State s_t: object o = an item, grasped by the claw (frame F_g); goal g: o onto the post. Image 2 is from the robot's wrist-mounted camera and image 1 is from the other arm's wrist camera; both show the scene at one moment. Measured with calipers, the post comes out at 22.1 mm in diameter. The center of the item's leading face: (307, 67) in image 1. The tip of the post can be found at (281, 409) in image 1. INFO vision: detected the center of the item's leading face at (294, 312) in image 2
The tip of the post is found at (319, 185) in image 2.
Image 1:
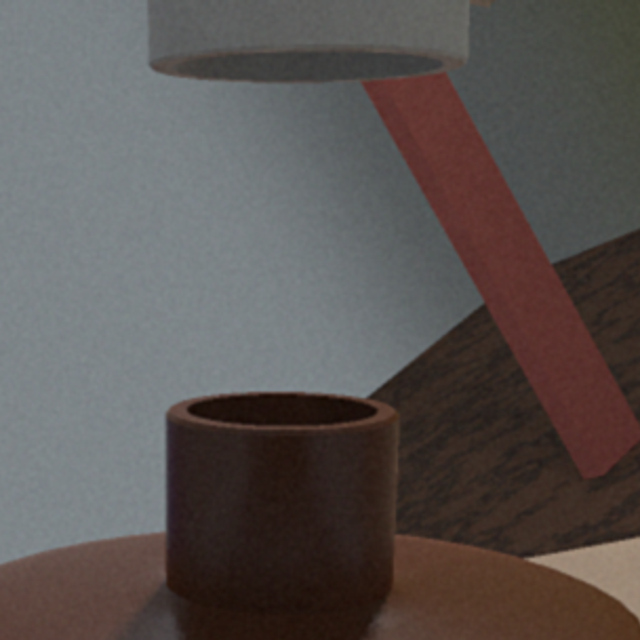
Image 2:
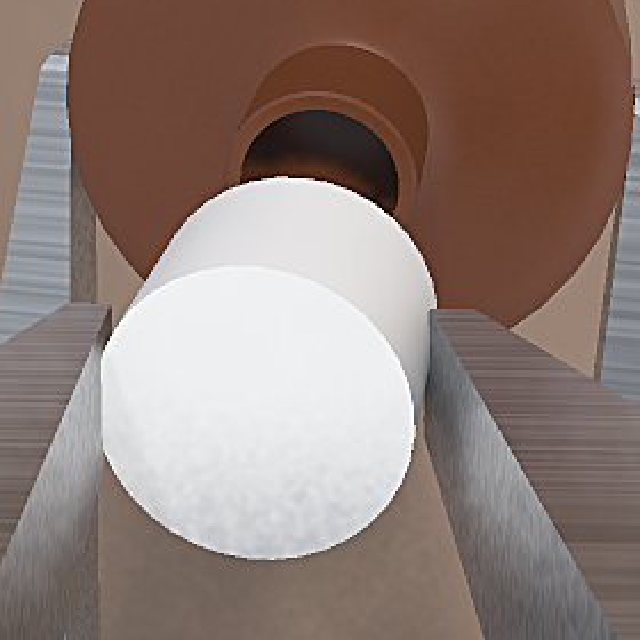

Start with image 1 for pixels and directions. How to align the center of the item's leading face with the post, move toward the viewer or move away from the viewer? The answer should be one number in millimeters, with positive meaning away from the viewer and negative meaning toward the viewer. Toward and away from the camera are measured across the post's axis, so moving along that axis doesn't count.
+0.6
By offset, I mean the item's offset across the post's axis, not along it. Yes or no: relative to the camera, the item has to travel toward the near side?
No
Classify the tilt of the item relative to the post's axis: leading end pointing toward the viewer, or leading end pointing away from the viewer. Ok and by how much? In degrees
toward, 4°
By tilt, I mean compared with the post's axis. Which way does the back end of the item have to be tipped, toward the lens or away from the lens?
Toward the lens
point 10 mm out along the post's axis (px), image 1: (283, 301)
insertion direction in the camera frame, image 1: [0.00, 0.95, 0.30]
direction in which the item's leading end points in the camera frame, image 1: [0.01, 0.97, 0.23]
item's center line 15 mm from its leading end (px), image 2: (269, 375)
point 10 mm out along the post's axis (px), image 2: (306, 220)
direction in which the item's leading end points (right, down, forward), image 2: [0.21, -0.40, 0.89]
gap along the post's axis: 30.4 mm
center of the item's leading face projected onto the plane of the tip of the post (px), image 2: (333, 192)
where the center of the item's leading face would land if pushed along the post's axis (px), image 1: (300, 410)
